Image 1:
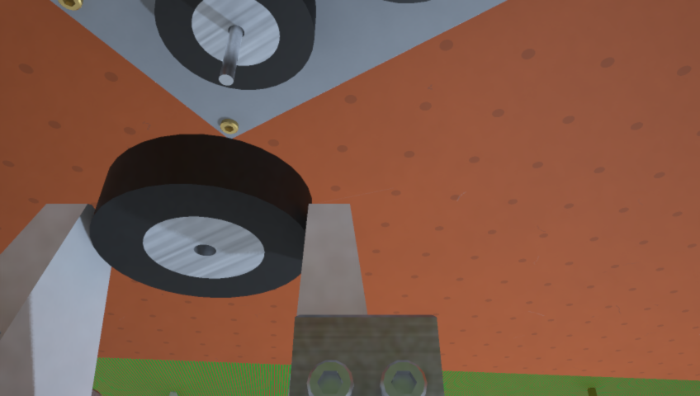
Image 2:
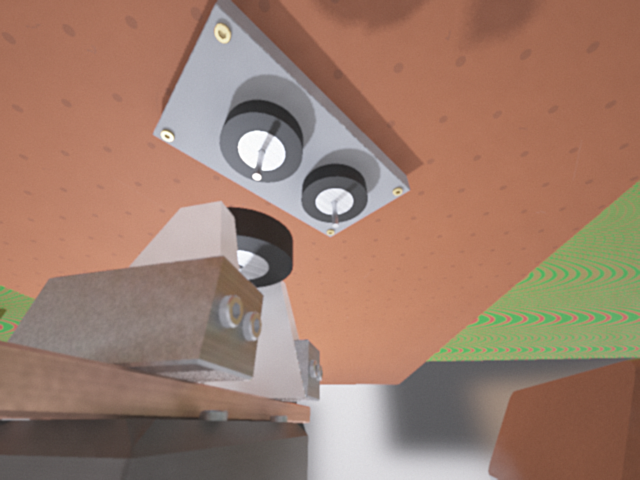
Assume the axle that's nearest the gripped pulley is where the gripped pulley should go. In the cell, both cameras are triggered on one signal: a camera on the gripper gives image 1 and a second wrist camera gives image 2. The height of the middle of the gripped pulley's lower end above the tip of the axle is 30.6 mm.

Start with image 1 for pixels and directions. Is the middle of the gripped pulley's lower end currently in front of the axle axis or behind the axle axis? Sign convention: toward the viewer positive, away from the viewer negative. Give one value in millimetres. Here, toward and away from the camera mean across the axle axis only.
-1.5
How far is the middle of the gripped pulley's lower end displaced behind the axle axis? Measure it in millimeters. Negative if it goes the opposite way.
1.5
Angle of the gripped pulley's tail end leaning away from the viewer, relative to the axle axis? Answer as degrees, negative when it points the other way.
-3
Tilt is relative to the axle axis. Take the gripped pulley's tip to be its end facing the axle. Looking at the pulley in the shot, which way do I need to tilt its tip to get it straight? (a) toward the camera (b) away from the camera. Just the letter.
a
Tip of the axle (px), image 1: [226, 80]
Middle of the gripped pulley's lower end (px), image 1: [213, 200]
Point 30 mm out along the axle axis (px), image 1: [202, 191]
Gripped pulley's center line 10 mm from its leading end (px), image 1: [205, 245]
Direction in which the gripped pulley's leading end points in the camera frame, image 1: [-0.03, -0.79, 0.61]
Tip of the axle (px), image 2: [256, 177]
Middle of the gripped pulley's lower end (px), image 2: [241, 239]
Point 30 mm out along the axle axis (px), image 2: [245, 234]
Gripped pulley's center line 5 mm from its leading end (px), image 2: [239, 251]
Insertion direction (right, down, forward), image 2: [0.00, -0.82, 0.57]
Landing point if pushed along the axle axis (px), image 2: [253, 180]
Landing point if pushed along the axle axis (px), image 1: [235, 87]
